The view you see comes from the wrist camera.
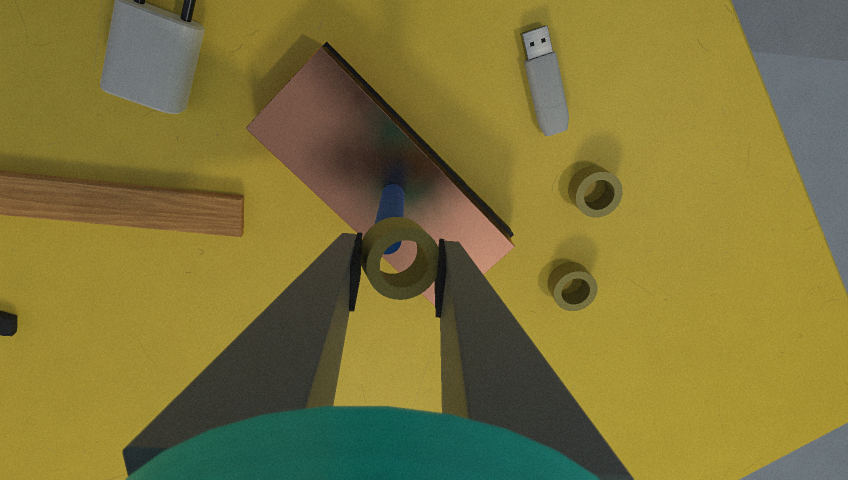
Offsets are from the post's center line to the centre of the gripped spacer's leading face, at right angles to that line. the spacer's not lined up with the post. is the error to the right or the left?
to the right

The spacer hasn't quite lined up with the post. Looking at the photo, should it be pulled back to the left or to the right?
It should be pulled back to the left.

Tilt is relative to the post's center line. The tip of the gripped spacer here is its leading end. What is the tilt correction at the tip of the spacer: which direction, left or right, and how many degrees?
Right, 16°
